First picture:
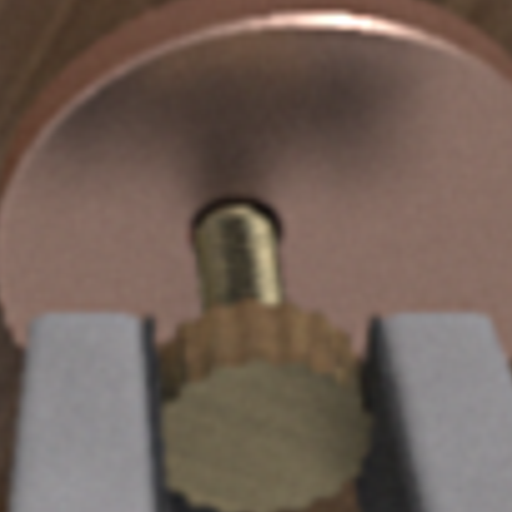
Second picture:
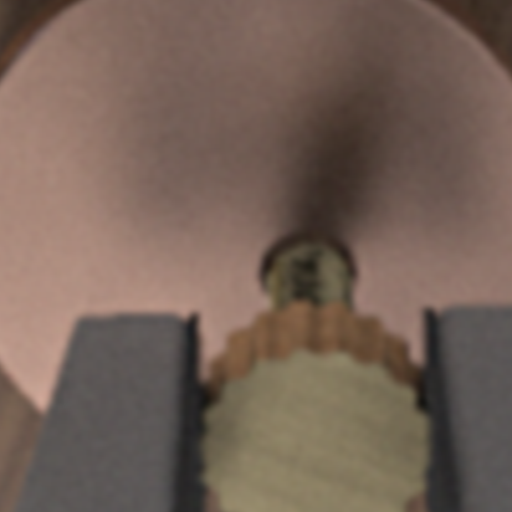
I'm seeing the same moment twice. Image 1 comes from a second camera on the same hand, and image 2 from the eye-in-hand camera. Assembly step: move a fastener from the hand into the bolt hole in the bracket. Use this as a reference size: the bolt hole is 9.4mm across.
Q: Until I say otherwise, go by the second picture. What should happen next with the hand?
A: It's lined up and straight, so push it straight in.
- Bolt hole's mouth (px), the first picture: (235, 232)
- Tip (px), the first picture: (234, 238)
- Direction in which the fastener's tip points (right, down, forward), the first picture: [0.00, -0.64, 0.77]
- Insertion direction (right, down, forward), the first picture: [0.00, -0.64, 0.77]
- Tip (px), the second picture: (310, 281)
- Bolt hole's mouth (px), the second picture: (308, 273)
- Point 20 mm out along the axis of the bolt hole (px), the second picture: (311, 390)
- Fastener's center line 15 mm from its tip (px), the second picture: (313, 367)
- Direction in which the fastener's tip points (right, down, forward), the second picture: [0.01, -0.42, 0.91]
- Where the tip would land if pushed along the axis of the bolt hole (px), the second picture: (310, 275)
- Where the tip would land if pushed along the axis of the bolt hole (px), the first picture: (233, 231)
